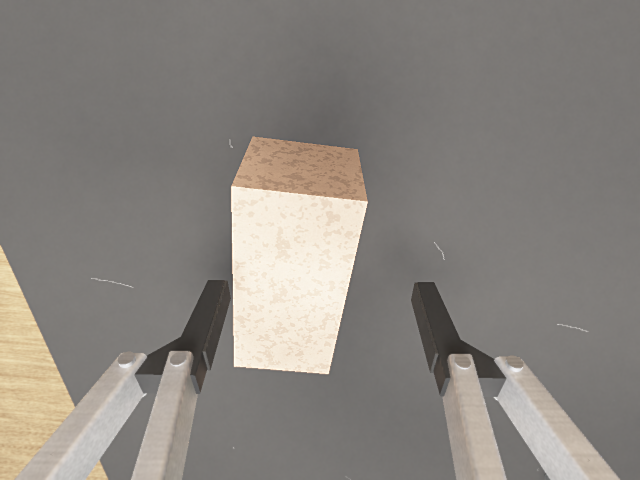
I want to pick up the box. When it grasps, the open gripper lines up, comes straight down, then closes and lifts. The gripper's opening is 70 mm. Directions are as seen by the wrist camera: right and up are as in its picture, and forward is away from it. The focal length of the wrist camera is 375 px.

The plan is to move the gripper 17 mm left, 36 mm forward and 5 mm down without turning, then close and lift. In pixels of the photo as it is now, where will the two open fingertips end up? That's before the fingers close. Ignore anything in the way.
(211, 290) and (358, 292)

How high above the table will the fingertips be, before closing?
50 mm

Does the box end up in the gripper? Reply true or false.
true

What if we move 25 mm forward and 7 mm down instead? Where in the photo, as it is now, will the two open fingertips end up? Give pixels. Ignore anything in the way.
(242, 297) and (398, 298)

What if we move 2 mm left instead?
(223, 289) and (406, 291)

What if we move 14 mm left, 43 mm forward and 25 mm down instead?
(222, 328) and (363, 329)

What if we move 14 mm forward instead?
(237, 285) and (404, 286)

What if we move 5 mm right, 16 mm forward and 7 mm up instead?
(249, 268) and (414, 270)

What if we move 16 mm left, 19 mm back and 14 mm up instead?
(168, 255) and (379, 256)

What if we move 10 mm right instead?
(255, 289) and (438, 291)
